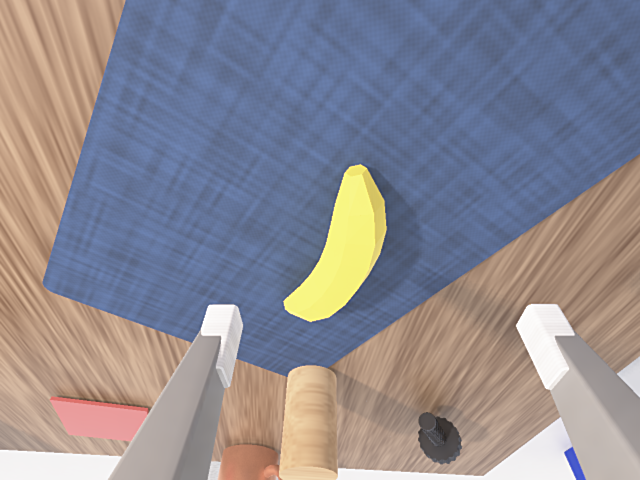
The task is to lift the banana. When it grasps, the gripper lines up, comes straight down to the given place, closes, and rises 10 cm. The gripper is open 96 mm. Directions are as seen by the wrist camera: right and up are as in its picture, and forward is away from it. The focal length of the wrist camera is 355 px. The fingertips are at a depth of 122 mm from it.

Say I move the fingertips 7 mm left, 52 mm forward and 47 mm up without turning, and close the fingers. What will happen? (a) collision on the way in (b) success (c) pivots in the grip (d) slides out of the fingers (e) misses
b
